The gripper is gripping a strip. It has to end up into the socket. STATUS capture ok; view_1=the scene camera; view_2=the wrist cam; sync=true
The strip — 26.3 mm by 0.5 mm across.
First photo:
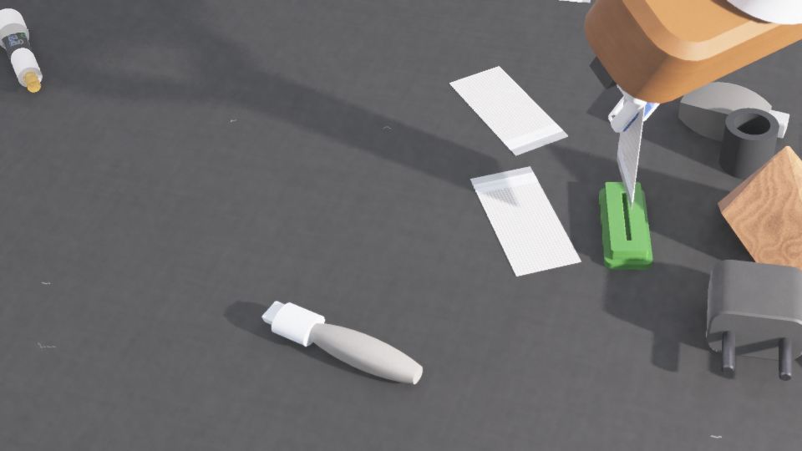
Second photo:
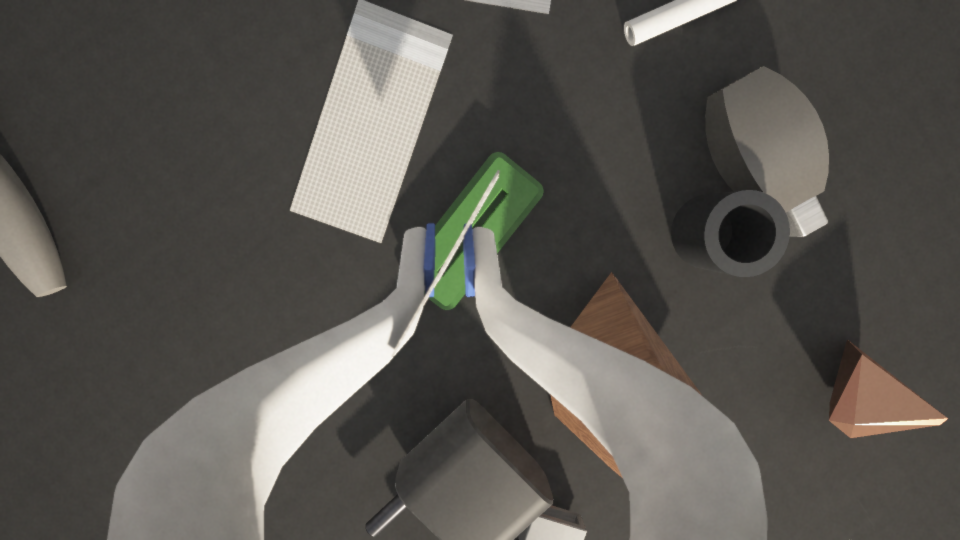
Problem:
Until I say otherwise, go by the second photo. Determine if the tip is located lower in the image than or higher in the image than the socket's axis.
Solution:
Higher
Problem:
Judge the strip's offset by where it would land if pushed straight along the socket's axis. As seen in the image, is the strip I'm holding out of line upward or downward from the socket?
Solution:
upward
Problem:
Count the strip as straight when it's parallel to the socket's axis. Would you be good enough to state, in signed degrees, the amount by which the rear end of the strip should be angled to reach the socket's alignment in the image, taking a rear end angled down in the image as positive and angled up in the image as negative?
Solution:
-4°
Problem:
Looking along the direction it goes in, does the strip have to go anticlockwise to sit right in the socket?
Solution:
No
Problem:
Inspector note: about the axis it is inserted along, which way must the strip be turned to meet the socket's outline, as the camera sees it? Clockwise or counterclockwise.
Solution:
clockwise
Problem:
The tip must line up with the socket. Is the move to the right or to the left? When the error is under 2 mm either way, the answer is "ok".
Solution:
ok
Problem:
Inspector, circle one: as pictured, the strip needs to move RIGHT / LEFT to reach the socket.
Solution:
Right
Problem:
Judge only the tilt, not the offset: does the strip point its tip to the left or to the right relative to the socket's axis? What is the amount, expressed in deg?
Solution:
3° right
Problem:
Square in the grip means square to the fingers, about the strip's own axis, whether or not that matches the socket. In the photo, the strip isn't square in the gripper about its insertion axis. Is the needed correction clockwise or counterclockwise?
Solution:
Counterclockwise
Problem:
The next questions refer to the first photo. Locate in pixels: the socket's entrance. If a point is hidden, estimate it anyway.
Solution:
[626, 215]
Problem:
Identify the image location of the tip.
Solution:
[624, 184]
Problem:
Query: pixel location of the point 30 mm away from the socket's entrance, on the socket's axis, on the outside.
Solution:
[632, 156]
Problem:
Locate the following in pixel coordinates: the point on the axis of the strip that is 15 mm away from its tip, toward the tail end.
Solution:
[627, 156]
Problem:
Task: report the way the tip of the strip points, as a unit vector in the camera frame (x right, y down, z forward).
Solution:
[0.05, 0.67, 0.74]
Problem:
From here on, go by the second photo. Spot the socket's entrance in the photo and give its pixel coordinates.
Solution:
[472, 232]
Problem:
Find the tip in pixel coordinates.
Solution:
[469, 226]
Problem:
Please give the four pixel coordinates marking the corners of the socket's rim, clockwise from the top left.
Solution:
[502, 189], [507, 193], [442, 275], [437, 271]
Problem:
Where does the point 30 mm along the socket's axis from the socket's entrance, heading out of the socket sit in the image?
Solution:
[473, 236]
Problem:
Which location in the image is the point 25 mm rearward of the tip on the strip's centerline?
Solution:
[462, 237]
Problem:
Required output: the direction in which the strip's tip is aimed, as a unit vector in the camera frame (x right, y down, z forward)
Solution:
[0.02, -0.17, 0.99]
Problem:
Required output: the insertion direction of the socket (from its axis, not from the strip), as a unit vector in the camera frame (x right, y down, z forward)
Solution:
[-0.03, -0.10, 0.99]
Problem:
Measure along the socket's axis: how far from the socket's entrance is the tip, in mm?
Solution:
15.4 mm
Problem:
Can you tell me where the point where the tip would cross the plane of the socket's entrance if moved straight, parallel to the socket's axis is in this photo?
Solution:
[468, 225]
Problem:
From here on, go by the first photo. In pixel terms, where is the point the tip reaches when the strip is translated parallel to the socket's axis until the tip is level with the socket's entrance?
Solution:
[621, 214]
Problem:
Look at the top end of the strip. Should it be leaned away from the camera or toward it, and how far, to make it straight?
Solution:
Away from the camera, 5 degrees
